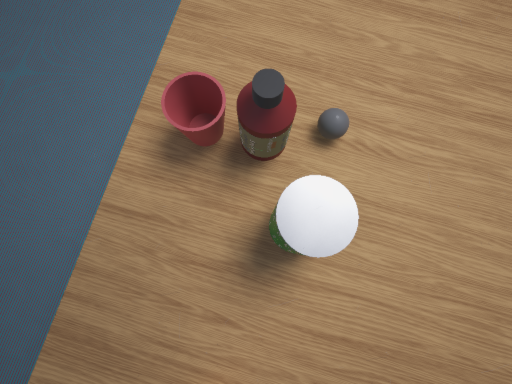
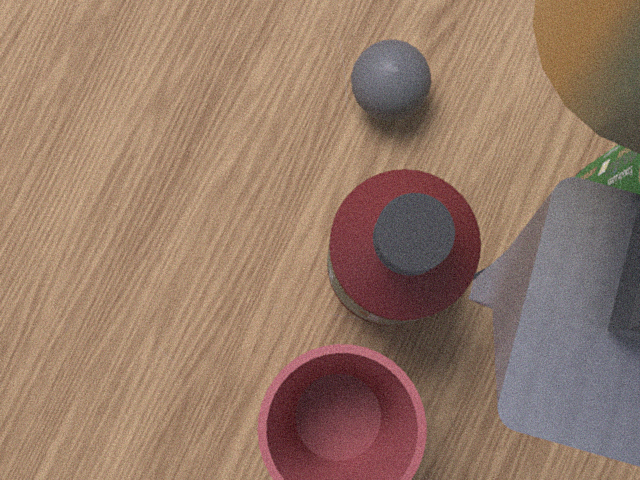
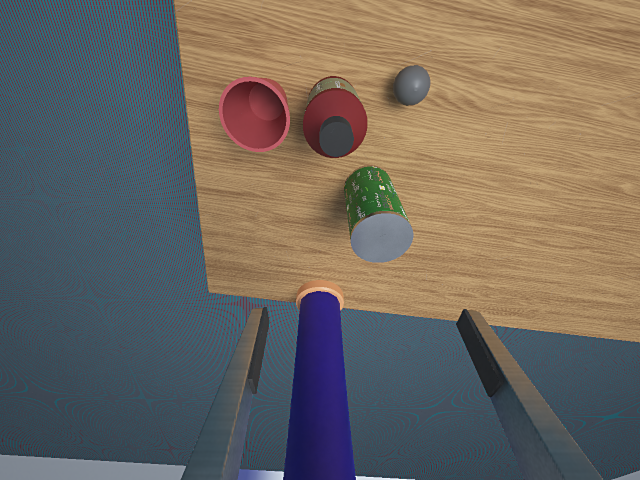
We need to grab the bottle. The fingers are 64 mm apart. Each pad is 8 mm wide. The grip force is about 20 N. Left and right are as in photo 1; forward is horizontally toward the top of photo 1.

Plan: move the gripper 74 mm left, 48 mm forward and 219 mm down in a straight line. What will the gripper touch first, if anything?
Nothing
